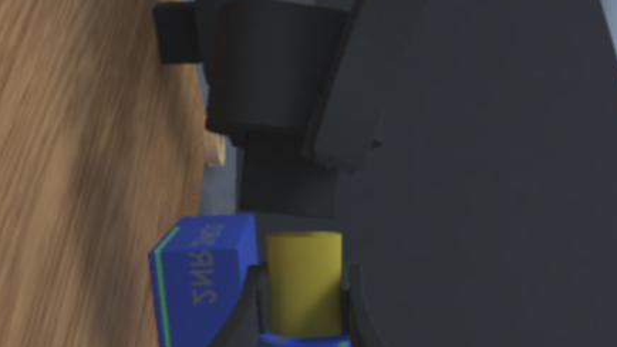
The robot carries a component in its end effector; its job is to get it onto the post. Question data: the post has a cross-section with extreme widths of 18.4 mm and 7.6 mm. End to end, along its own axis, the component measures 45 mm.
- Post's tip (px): (304, 234)
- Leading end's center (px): (286, 214)
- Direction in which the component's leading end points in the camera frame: [-0.09, 0.99, 0.06]
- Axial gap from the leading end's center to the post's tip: 5.0 mm
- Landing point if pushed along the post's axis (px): (286, 234)
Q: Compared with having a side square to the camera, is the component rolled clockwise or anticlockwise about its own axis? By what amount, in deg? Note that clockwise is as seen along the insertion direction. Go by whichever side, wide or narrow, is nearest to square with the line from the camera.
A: 6° anticlockwise
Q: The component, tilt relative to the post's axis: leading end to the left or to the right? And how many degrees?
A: 6° left
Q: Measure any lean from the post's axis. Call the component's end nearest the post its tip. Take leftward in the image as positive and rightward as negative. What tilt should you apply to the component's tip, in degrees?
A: -6°
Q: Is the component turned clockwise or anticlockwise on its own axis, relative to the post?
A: Anticlockwise
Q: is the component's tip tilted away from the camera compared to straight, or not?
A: no
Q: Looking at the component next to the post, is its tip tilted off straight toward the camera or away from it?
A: Its tip is tilted off toward the camera.
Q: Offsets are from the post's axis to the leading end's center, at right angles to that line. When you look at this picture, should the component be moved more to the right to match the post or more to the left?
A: right
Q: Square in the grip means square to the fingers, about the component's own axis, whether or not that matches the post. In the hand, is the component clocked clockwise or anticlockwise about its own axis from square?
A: Clockwise
